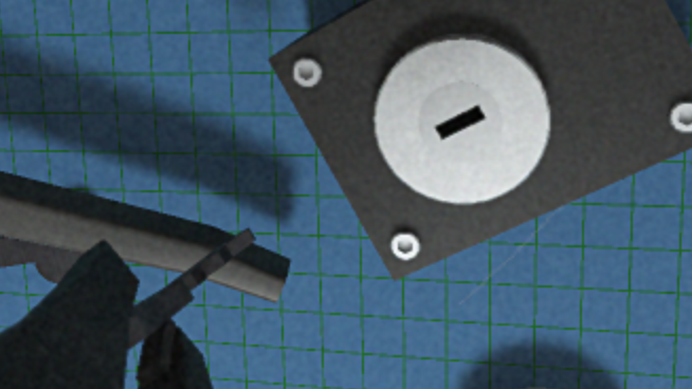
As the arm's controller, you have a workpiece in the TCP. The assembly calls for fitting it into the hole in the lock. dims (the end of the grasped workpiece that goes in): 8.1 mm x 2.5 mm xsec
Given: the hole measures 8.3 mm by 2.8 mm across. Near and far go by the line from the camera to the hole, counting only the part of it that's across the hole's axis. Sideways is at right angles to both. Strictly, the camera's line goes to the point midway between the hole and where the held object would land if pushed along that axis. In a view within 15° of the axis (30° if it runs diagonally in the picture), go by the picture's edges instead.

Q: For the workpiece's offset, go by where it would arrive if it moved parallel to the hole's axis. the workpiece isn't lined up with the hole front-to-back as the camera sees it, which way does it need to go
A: forward, toward the camera

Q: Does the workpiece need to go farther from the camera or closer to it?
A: Closer to the camera, by 37 mm.

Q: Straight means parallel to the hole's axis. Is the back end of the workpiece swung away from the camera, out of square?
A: Yes

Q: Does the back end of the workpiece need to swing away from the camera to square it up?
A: No

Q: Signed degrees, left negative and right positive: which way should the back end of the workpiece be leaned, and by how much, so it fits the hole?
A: +12°

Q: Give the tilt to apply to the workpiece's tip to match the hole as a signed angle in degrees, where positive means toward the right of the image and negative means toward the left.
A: -12°

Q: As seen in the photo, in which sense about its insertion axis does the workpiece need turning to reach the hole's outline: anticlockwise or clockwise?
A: clockwise

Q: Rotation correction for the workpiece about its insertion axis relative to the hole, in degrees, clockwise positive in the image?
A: +6

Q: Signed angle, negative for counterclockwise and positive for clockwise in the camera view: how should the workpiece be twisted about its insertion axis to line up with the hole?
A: 6°

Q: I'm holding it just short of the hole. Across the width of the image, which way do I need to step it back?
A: To the right.

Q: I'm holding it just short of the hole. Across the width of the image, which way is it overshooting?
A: To the left.

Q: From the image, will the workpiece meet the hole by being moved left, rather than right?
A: No
